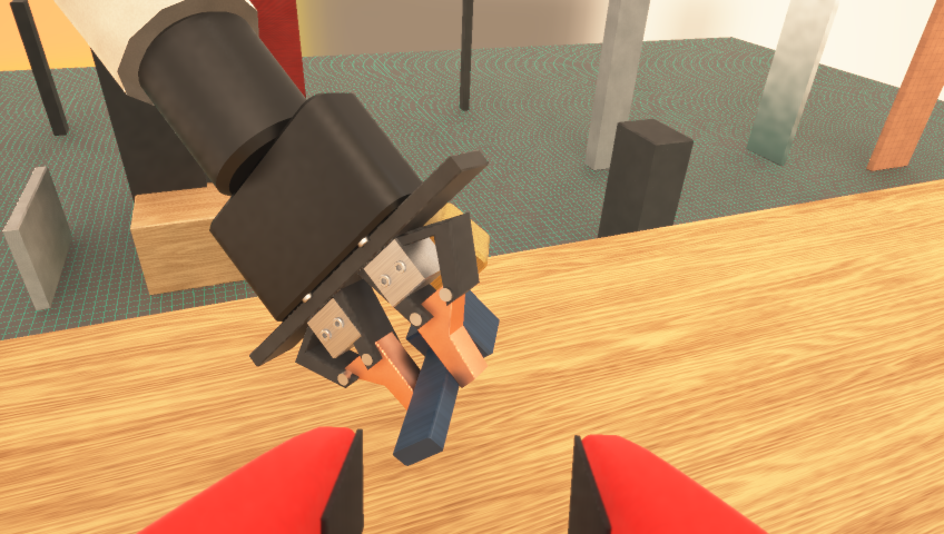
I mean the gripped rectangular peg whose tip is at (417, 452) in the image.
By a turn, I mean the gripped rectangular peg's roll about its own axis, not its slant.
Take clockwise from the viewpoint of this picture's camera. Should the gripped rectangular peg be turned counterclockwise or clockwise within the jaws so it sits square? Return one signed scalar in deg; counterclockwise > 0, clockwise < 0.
6
